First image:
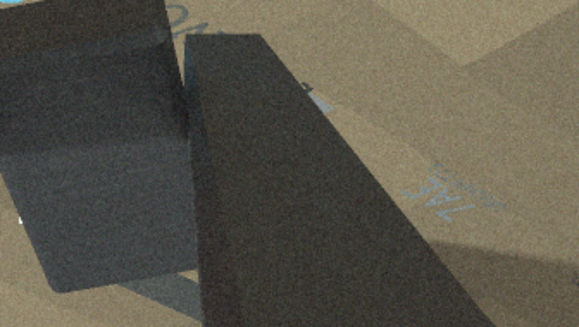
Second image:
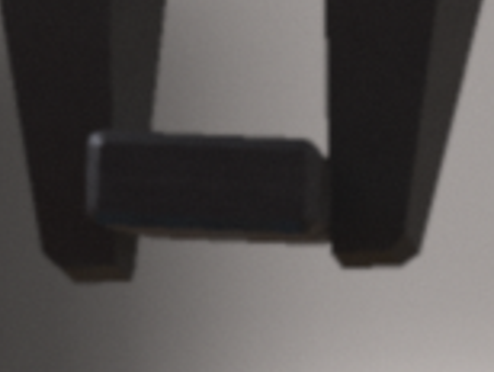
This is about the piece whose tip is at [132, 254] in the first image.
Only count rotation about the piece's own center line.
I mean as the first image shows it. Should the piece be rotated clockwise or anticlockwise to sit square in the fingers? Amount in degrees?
5 degrees clockwise

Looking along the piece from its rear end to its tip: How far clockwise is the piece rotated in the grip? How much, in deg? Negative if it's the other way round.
-5

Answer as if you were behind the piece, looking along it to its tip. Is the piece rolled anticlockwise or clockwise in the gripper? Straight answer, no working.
Anticlockwise

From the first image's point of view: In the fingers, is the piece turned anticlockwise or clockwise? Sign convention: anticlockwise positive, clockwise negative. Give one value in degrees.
5
